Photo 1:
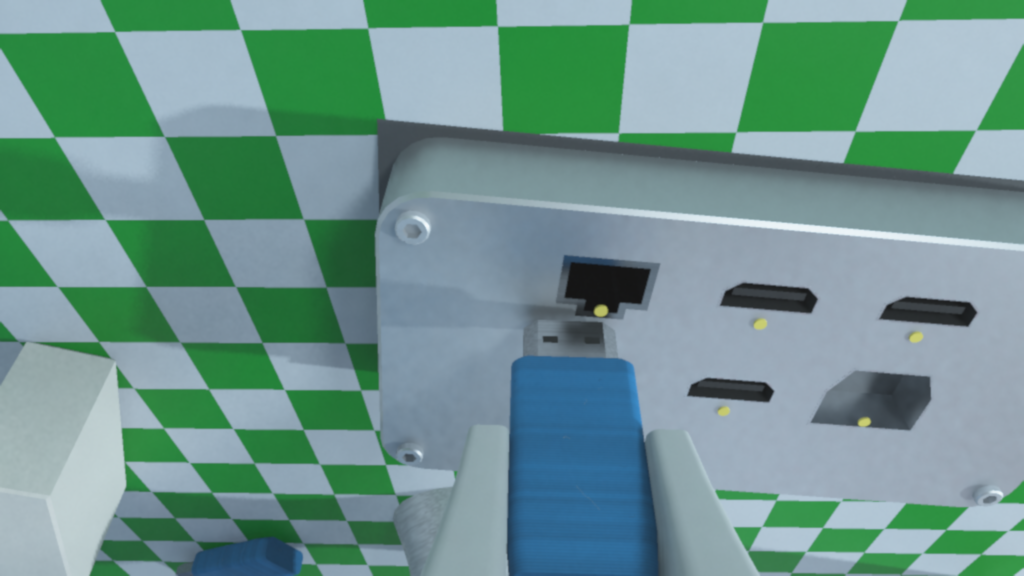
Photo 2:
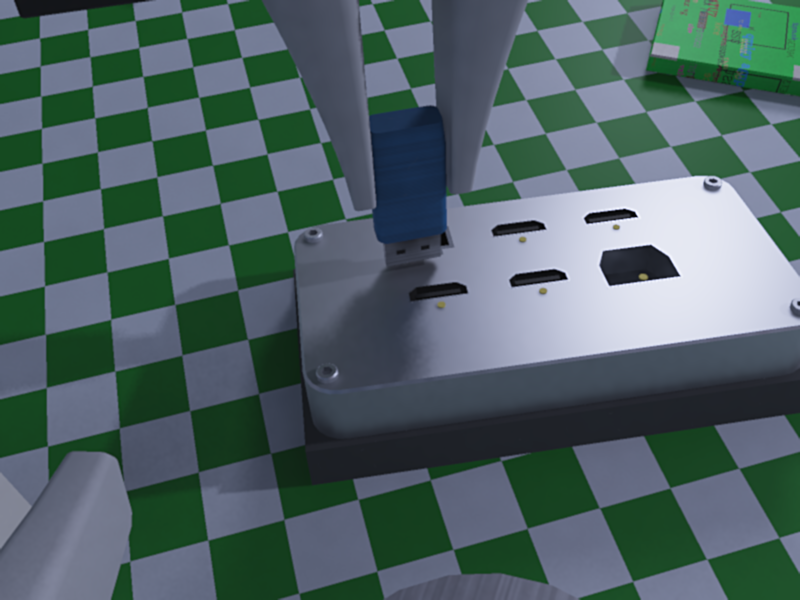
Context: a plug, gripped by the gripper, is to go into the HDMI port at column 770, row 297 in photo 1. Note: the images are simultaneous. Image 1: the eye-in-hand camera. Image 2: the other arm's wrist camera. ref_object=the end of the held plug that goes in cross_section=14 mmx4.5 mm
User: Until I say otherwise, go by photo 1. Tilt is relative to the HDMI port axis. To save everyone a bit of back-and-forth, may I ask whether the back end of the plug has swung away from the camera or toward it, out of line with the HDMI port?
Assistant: Away

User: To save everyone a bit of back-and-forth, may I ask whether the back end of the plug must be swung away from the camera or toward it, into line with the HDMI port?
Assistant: Toward

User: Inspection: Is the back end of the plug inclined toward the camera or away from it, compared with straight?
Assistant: The back end is inclined 3° away from the camera.

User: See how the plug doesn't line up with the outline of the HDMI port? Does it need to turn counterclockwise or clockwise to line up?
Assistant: clockwise

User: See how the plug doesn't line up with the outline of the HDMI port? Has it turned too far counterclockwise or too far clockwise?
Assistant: counterclockwise

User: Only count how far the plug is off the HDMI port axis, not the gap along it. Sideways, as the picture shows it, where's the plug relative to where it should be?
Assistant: Too far left
